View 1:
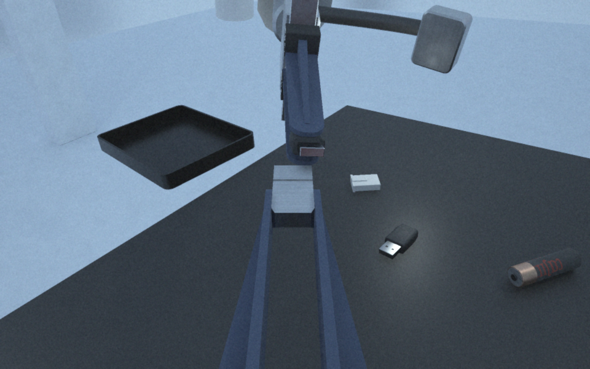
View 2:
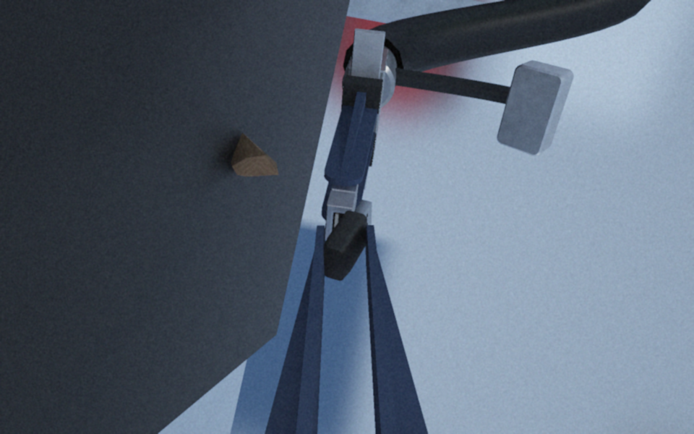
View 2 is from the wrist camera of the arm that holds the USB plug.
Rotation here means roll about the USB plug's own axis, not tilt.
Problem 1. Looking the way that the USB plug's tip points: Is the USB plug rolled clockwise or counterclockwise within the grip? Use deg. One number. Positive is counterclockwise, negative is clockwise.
0
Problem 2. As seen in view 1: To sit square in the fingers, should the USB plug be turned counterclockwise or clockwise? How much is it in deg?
0 degrees
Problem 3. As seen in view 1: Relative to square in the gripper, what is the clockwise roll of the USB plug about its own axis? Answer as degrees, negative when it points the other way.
0
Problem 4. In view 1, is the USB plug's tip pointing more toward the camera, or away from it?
toward
